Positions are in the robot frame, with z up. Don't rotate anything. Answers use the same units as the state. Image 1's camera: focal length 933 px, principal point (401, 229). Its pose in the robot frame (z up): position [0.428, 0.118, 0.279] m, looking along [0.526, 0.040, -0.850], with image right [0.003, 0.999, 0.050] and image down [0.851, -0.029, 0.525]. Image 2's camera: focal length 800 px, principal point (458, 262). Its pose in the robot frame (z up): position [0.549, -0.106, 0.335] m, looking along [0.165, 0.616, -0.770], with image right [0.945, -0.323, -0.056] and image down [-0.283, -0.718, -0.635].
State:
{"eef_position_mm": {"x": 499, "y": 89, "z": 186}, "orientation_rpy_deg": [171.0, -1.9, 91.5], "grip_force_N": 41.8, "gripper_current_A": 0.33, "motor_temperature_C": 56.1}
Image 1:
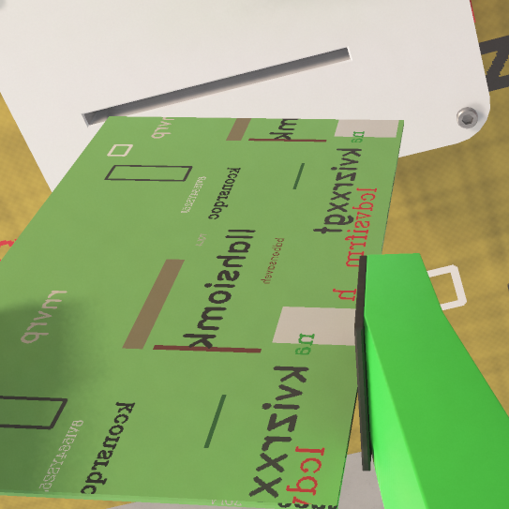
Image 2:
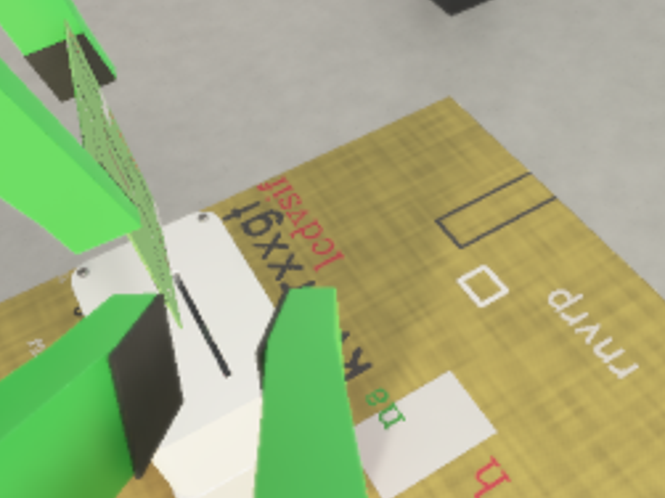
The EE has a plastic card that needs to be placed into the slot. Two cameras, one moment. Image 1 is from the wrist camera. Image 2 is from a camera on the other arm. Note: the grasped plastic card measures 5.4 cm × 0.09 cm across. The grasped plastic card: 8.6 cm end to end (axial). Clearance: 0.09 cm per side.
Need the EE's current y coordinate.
89

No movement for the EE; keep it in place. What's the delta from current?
{"x": 0, "y": 0, "z": 0}
